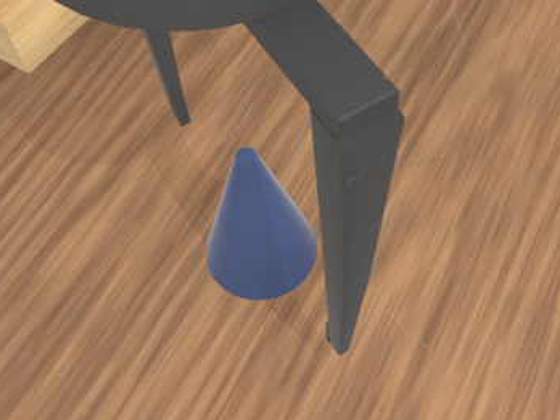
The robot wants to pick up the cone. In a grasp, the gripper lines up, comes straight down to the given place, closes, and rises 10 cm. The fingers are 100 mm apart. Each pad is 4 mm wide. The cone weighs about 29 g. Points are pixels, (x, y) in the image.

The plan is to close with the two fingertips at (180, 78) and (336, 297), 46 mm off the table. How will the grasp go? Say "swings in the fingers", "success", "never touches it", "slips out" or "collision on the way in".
success
